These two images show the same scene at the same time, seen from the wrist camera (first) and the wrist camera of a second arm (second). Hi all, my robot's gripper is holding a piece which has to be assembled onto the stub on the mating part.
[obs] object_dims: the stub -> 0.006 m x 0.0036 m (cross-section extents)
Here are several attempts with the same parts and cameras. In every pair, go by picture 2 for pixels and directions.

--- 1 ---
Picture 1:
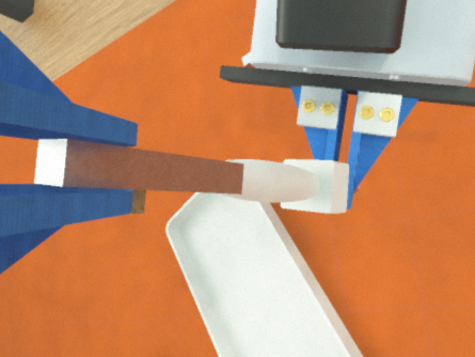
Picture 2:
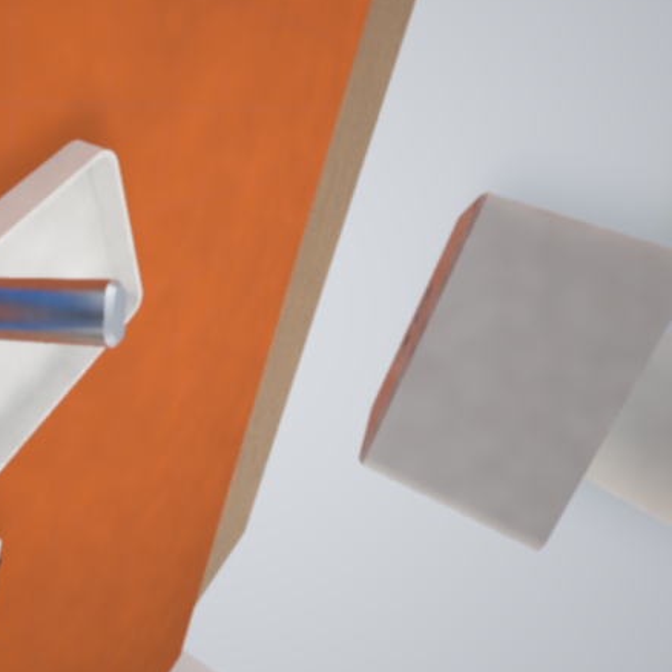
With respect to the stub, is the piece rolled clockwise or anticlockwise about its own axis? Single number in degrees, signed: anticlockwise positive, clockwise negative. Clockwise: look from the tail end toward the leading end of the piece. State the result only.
7.8
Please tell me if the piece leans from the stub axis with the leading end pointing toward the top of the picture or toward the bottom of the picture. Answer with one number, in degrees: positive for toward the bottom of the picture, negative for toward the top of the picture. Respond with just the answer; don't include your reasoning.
-21.0
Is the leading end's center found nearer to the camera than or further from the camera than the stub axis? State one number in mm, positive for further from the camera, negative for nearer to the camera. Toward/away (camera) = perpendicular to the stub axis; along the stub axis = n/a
-1.2
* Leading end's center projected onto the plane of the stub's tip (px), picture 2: [113, 312]
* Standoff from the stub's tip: 23.7 mm

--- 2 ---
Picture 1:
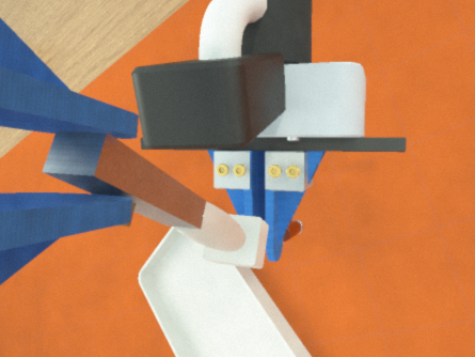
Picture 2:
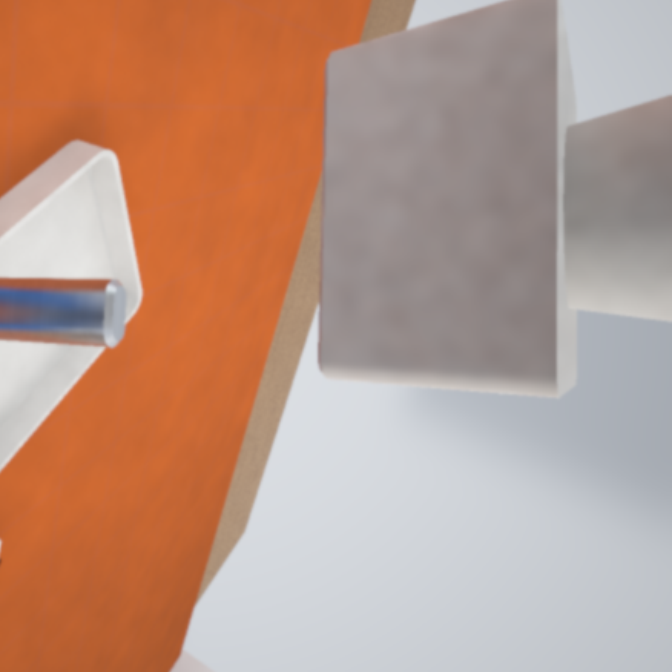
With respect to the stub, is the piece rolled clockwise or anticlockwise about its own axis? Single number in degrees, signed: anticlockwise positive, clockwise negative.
0.2
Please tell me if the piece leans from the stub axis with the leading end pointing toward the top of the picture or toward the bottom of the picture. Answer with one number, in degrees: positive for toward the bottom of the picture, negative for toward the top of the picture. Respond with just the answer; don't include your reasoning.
2.6
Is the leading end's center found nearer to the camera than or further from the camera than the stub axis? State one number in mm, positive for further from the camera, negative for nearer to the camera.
-6.3
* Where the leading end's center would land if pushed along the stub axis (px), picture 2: [83, 238]
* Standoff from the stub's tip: 20.7 mm

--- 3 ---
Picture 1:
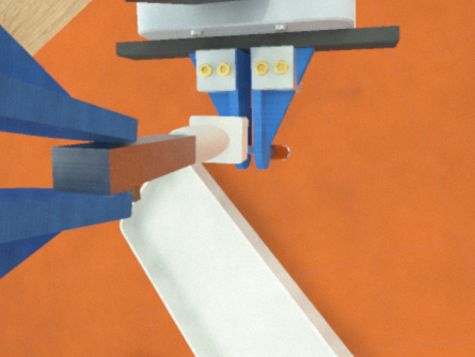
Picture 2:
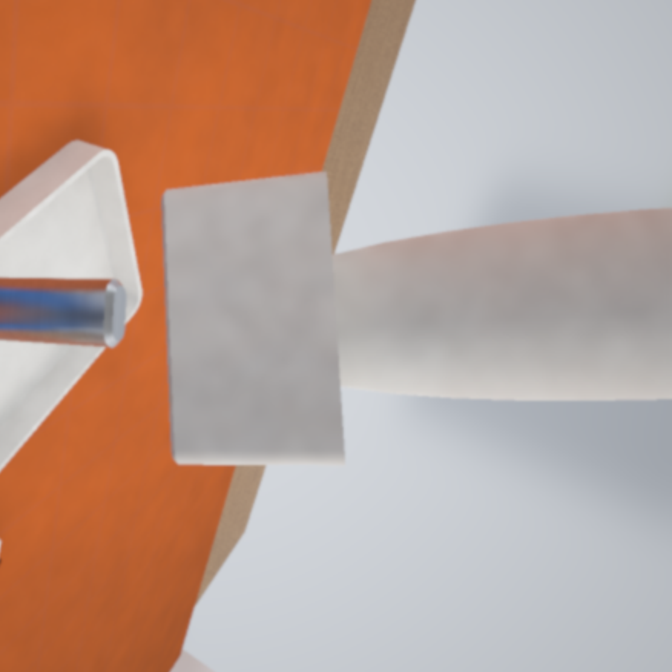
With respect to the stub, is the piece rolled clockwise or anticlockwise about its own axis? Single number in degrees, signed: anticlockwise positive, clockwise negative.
0.0
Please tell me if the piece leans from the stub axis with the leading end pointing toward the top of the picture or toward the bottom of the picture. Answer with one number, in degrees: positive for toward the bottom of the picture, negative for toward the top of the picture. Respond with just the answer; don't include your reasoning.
5.4
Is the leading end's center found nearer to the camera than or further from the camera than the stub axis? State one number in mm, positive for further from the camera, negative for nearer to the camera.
-3.6
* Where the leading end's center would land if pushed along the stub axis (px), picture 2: [99, 323]
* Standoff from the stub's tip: 8.0 mm
